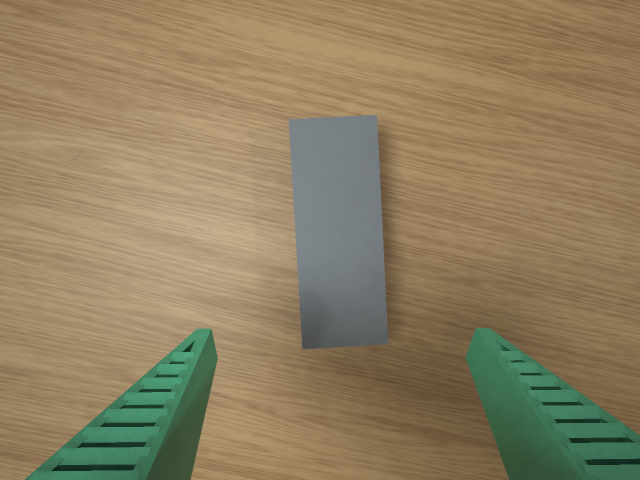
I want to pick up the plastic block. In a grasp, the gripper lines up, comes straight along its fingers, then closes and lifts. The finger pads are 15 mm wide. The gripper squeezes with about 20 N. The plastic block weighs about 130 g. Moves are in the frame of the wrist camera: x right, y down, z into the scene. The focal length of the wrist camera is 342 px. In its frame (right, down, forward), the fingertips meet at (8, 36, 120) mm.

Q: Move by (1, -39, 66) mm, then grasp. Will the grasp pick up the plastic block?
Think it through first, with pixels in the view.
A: Open fingertips: (254, 234) and (419, 235)
Their height above the table: 17 mm
Way in: clear.
The fingers overlap it by 15 mm from their tips.
Width at the pads: 46 mm
Once gripped, the pads press on it head-on.
Weight: about 130 g
Center of mass: (337, 233)
The pads can hold that.
Answer: Yes.
